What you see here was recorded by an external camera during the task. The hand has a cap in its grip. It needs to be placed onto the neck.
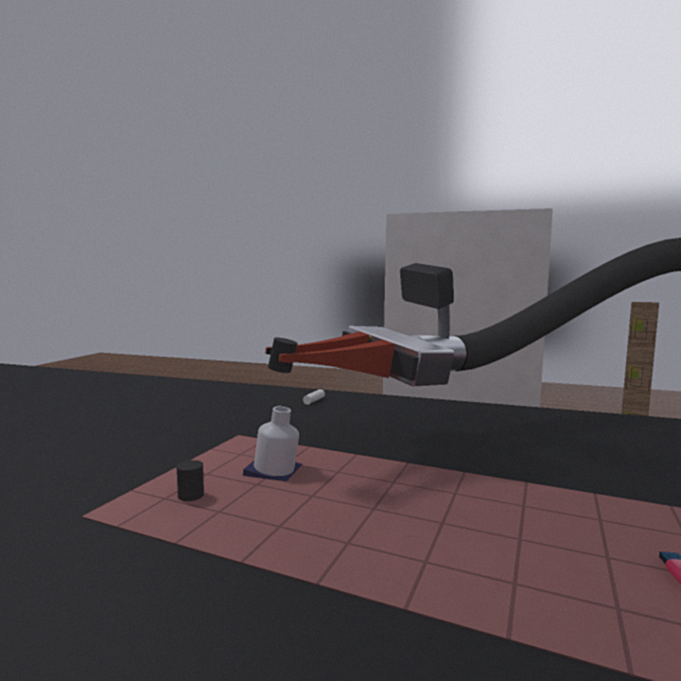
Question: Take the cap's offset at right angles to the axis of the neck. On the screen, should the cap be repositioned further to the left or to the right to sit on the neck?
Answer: It should be repositioned further to the right.
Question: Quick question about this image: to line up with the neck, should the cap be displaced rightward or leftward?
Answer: It should be displaced rightward.
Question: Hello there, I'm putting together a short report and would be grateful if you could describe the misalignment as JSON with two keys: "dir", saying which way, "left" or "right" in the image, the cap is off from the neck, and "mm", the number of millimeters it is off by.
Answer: {"dir": "left", "mm": 7.6}
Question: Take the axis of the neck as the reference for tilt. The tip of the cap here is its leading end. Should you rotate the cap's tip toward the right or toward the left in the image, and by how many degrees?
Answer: Toward the right, 5°
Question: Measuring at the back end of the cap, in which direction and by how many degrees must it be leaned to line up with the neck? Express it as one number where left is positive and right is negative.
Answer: +5°
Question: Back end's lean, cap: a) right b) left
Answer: a
